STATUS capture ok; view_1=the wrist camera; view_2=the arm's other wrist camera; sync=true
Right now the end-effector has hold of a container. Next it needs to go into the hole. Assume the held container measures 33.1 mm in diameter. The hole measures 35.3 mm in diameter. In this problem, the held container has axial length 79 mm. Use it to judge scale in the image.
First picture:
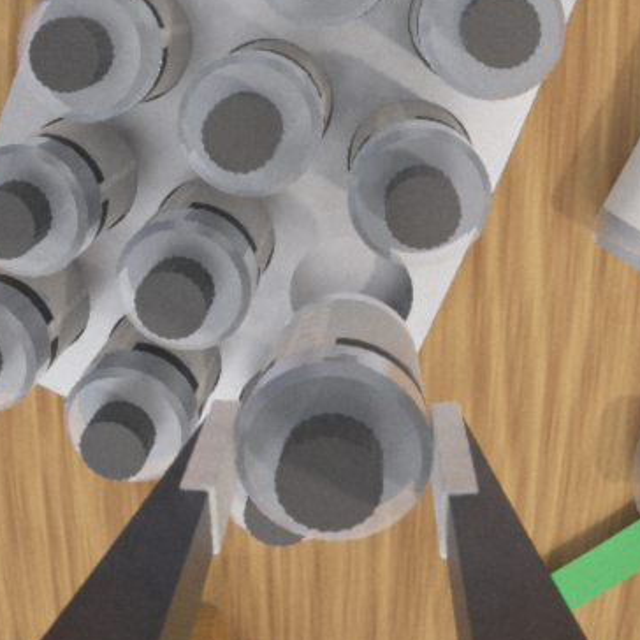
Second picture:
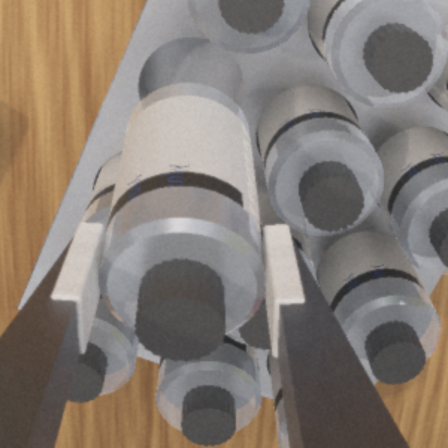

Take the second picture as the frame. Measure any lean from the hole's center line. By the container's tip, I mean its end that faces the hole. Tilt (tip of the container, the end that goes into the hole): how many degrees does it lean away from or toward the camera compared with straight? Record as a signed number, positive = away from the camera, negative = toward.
-8.6°
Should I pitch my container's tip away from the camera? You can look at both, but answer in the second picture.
Yes.
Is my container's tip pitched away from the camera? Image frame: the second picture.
No.
